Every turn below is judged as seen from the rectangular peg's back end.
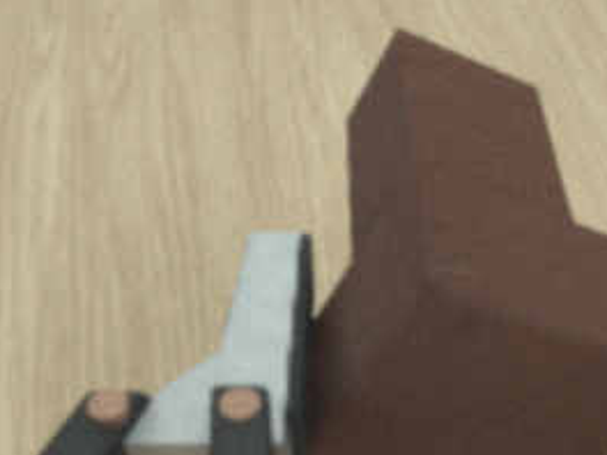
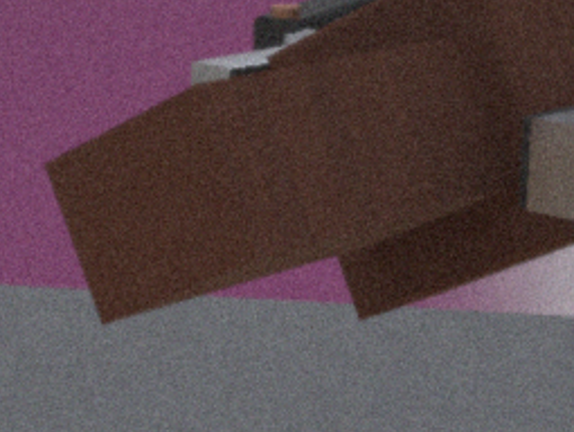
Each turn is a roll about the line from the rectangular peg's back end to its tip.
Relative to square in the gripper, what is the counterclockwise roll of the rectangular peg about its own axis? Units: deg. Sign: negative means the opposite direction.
-27
